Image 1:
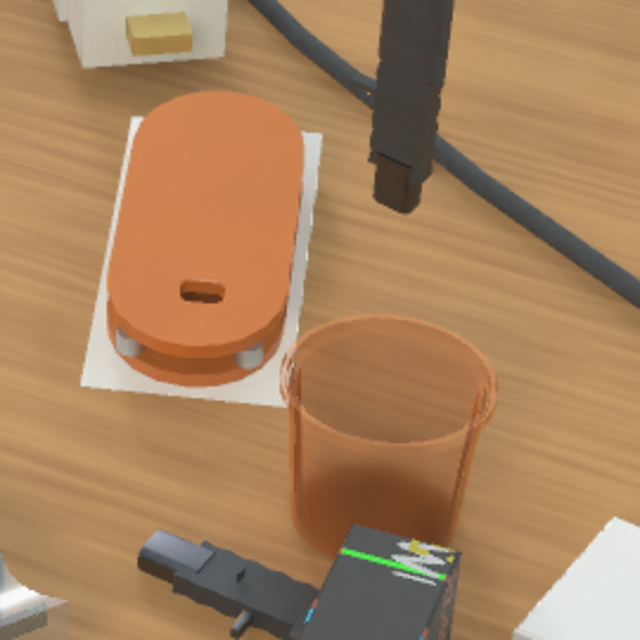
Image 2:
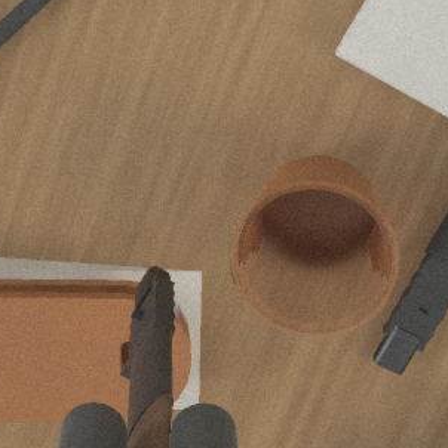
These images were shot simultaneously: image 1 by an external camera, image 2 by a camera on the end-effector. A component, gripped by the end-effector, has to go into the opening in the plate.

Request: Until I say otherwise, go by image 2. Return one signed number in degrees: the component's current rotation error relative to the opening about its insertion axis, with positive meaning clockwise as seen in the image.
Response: 28.7
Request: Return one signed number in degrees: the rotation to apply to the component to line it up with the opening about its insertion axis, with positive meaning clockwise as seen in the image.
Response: -28.7
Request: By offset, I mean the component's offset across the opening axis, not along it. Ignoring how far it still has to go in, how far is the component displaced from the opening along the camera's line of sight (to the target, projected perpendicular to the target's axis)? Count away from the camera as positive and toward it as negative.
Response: -31.3 mm
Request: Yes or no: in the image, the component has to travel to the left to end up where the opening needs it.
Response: Yes
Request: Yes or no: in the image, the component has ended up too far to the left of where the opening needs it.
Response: No
